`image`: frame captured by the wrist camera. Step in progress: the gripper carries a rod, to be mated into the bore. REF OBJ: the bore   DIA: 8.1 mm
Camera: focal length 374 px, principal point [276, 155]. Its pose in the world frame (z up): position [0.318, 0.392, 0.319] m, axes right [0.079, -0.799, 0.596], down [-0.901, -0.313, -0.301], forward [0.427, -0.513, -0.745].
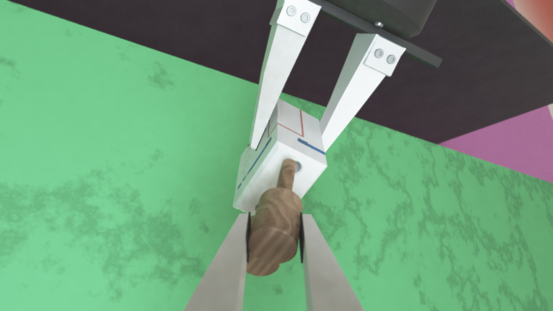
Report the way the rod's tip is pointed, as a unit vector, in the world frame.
[0.85, -0.38, -0.38]
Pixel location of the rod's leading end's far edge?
[289, 170]
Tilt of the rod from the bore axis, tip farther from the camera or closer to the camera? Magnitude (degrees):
farther, 1°
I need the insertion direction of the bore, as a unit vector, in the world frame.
[0.85, -0.27, -0.46]
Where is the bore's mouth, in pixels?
[293, 168]
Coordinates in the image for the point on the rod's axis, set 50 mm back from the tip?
[274, 235]
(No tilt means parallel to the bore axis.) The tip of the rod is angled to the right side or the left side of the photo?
It is angled to the right side.
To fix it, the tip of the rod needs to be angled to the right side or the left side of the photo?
It needs to be angled to the left side.
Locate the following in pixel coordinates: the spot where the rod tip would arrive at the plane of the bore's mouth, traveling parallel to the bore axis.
[288, 157]
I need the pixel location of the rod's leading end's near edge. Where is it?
[288, 158]
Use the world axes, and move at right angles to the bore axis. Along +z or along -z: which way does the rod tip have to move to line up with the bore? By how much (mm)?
-z, 3 mm
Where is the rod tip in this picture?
[289, 164]
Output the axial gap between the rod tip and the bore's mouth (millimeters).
7 mm
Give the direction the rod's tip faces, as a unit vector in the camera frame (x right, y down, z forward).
[0.14, -0.53, 0.84]
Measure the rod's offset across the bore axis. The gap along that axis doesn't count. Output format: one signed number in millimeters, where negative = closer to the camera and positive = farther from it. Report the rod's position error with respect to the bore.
-7
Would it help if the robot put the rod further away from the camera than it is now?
Yes
